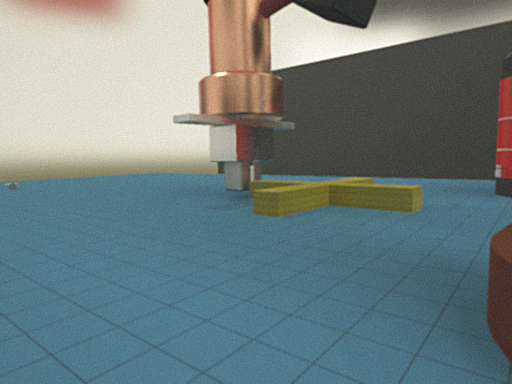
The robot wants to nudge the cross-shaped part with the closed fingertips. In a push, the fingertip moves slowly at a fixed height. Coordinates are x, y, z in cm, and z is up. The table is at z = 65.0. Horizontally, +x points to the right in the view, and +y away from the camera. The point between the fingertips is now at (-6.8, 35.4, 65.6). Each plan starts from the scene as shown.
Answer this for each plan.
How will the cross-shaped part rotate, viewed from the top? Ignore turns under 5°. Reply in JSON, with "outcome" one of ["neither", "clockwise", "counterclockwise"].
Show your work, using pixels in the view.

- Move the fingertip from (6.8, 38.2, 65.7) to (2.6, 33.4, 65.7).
Center of mass: (323, 193)
Path: (382, 183) to (353, 188)
The line of the push goes through the center of mass.
That leaves almost no lever to turn it.
Answer: {"outcome": "neither"}

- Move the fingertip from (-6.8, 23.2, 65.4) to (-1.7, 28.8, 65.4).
Center of mass: (323, 193)
Path: (236, 213) to (310, 199)
Looking along the push, its line passes 0.2 cm left of the center of mass.
That leaves almost no lever to turn it.
Answer: {"outcome": "neither"}
